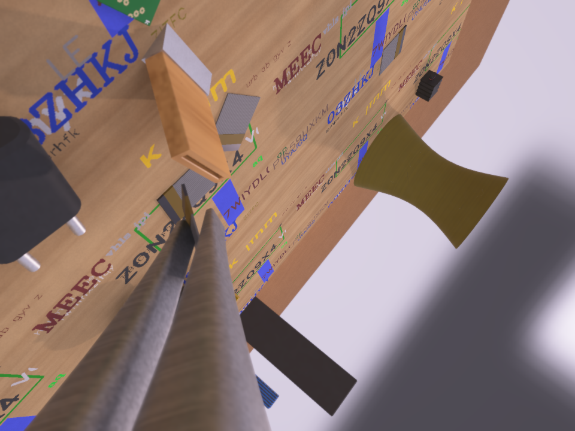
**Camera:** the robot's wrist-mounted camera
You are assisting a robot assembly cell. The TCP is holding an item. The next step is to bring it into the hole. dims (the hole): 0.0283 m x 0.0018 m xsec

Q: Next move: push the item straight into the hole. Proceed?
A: No. Swing the item's rear end 4° closer to the camera, pivoting on its leading end. Turn it 28° counterclockwise, as seen from its rear end. Move the item 9.6 mm right and 2.6 mm farther from the camera. Then push it straight in.
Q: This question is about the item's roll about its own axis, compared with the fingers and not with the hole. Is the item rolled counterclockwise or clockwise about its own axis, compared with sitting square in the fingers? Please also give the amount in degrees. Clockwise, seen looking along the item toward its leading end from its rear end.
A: clockwise, 28°
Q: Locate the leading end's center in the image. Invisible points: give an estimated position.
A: (183, 196)
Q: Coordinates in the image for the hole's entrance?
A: (204, 168)
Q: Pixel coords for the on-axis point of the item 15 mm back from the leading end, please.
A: (195, 238)
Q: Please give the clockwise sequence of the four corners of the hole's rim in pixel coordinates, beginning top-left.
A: (182, 157), (186, 155), (222, 177), (218, 179)
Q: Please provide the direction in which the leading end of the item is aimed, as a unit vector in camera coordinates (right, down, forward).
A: [-0.32, -0.93, 0.17]
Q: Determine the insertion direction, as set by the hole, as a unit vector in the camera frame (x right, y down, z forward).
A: [-0.31, -0.92, 0.25]
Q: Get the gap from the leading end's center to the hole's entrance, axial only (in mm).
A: 9.4 mm
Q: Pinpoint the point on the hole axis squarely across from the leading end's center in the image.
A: (211, 192)
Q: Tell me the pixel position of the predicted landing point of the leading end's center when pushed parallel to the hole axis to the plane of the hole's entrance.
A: (176, 172)
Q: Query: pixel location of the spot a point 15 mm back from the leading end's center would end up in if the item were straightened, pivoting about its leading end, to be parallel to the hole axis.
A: (194, 238)
